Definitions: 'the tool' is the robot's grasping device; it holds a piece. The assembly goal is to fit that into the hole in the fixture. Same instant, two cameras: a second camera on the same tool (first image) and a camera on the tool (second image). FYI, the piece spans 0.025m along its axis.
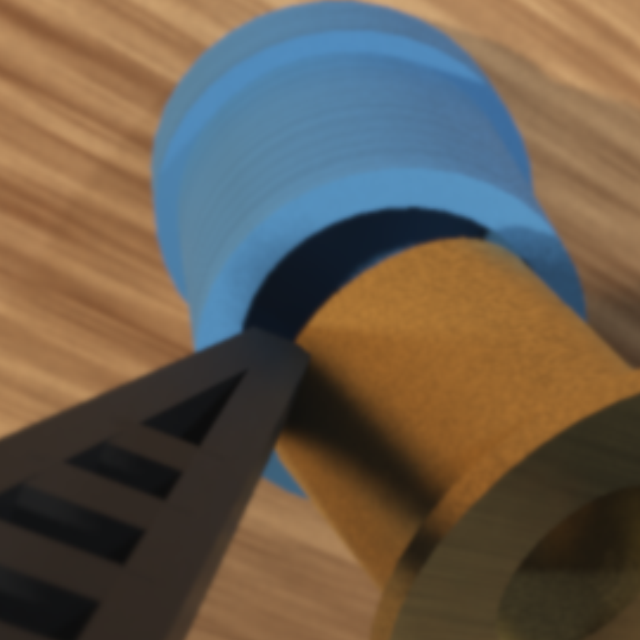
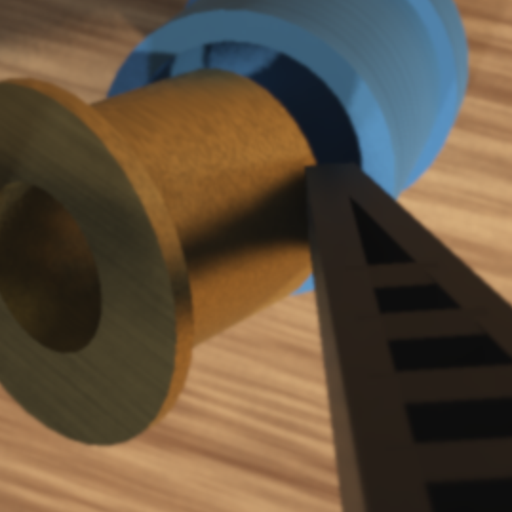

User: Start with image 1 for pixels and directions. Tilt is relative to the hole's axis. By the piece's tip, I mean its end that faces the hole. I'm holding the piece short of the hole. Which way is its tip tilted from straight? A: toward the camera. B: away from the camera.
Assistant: A

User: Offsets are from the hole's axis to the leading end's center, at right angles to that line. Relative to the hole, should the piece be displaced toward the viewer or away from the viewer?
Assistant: Away from the viewer

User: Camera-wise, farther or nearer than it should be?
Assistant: Nearer

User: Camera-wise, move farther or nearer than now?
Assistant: Farther

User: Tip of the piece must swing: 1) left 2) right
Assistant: 2
